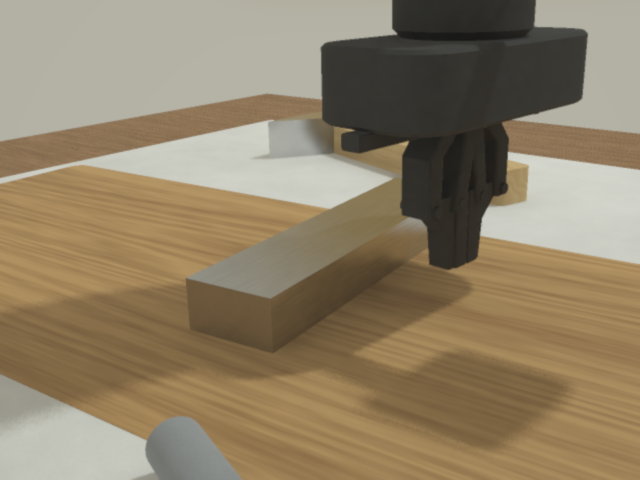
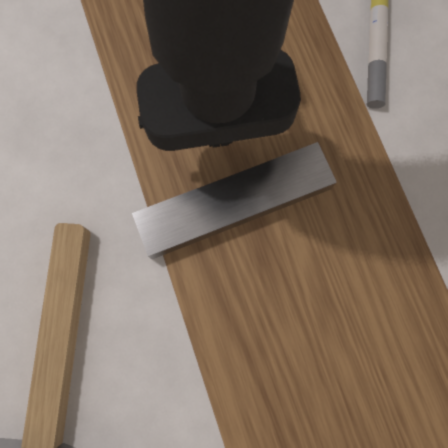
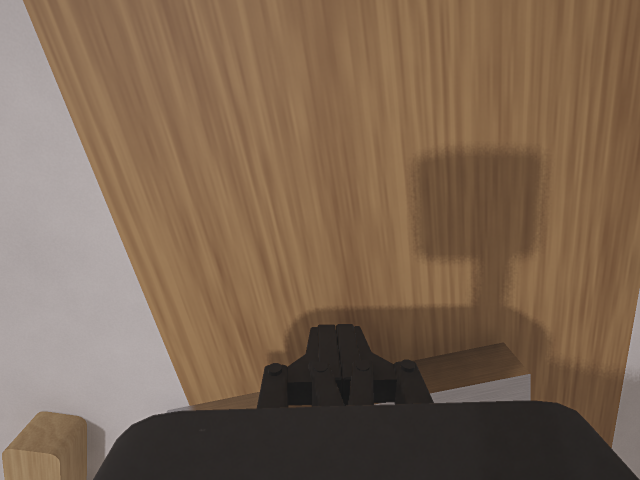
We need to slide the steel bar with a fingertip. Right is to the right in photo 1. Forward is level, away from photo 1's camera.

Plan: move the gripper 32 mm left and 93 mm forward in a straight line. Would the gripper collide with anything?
Yes
